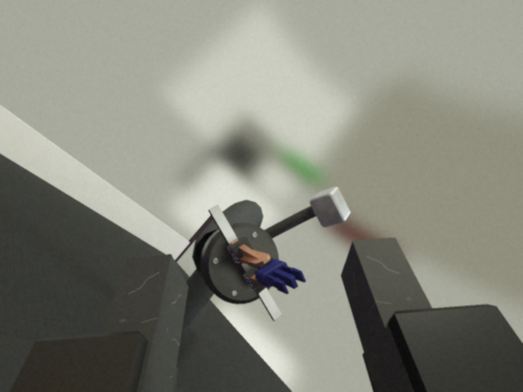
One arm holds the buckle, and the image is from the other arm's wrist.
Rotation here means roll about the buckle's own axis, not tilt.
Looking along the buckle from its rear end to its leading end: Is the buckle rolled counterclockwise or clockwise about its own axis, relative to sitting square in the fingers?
Counterclockwise
